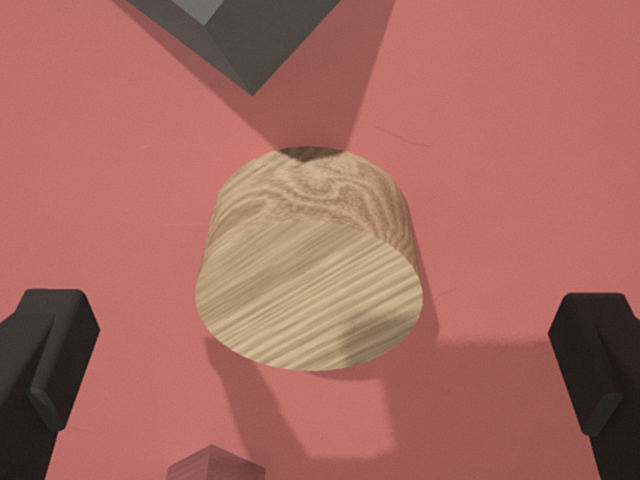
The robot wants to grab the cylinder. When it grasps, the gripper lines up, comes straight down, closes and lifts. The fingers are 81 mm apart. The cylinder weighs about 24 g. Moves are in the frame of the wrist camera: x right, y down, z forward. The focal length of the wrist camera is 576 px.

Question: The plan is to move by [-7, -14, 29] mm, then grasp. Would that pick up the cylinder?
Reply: Yes

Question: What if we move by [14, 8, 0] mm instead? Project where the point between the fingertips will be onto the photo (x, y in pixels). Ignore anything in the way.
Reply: [403, 359]

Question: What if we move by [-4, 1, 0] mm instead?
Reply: [302, 319]

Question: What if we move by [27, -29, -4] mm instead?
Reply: [482, 145]

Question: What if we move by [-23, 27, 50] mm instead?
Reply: [235, 390]

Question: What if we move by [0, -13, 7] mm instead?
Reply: [323, 239]

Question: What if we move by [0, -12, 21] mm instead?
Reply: [322, 245]
